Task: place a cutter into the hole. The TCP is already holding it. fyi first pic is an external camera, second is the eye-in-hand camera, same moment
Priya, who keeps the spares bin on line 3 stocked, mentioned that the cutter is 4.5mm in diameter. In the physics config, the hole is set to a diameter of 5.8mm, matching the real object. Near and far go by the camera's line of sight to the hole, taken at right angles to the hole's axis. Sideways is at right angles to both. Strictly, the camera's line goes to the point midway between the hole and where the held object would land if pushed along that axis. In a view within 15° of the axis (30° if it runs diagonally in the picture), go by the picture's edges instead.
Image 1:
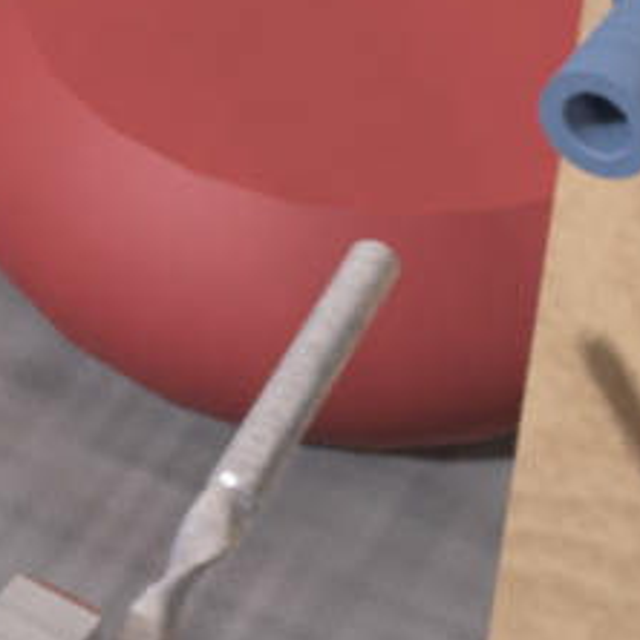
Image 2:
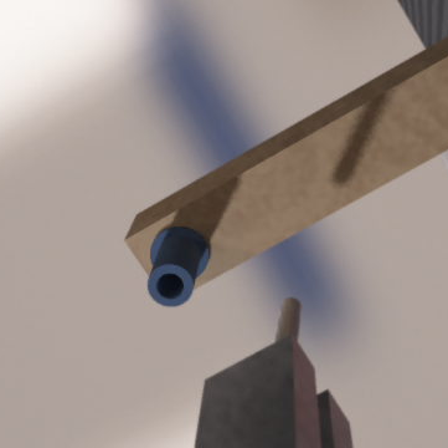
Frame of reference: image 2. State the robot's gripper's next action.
Swing the cutter's tail end 4.4 degrees right and 6.1 degrees away from the camera, pivoting on its leading end. Move the cutter 27.1 mm left. Then slide it straight in.
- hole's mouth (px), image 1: (596, 126)
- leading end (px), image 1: (377, 258)
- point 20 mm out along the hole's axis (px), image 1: (478, 272)
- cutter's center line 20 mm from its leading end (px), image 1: (281, 414)
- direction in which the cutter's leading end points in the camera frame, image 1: [0.37, -0.53, 0.77]
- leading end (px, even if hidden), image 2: (291, 306)
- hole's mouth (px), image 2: (170, 285)
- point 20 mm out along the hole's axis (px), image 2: (158, 327)
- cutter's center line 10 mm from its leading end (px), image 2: (289, 322)
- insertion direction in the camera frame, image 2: [0.00, -0.27, 0.96]
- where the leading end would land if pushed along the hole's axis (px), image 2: (291, 301)
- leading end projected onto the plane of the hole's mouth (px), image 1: (393, 239)
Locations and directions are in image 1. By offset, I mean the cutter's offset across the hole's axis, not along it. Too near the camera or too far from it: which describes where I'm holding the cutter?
Too far from it.
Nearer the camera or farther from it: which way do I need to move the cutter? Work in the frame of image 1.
Nearer the camera.
